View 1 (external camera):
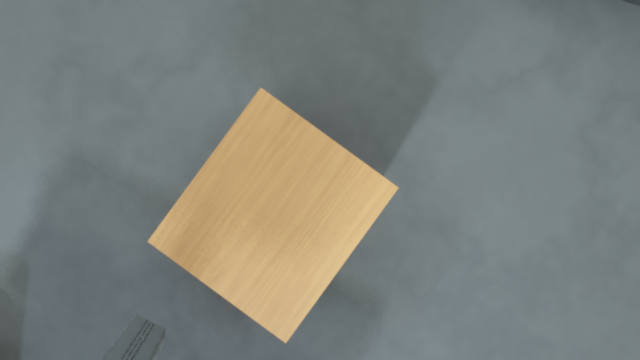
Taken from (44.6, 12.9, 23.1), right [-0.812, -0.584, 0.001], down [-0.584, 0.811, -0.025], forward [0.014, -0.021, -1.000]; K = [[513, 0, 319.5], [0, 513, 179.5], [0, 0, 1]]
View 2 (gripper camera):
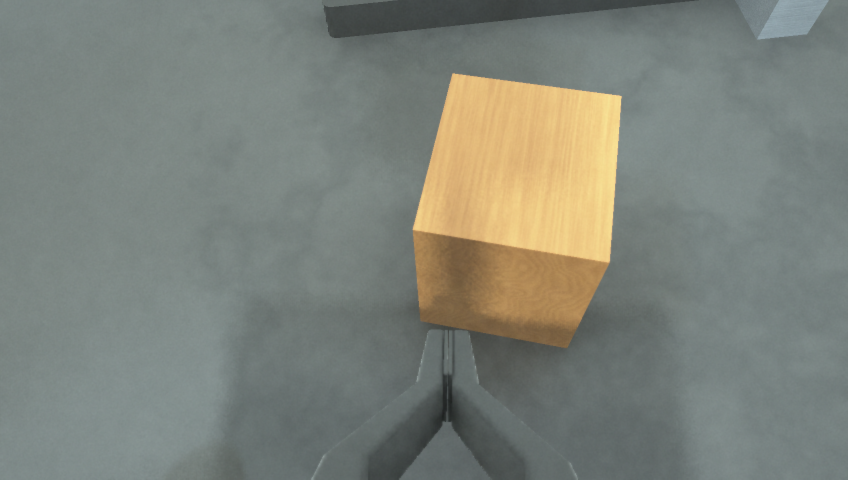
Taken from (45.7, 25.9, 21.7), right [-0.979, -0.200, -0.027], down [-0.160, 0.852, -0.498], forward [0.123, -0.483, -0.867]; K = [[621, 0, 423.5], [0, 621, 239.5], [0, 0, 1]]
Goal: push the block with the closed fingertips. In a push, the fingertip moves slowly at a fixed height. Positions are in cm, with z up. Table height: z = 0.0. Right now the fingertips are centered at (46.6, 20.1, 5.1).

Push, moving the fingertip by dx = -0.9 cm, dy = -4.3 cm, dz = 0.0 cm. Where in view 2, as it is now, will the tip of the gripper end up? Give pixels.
(500, 228)

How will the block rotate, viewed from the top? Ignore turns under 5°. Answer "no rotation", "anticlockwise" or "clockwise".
no rotation

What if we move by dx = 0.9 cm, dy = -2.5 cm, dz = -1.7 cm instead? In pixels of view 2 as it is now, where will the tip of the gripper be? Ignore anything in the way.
(435, 291)

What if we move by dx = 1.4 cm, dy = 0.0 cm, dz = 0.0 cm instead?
(399, 343)

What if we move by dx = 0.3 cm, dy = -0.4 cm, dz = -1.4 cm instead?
(441, 355)

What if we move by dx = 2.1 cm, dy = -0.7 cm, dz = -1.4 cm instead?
(385, 333)

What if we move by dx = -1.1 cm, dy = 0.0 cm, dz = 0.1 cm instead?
(486, 358)

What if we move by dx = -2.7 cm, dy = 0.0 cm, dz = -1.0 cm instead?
(538, 381)
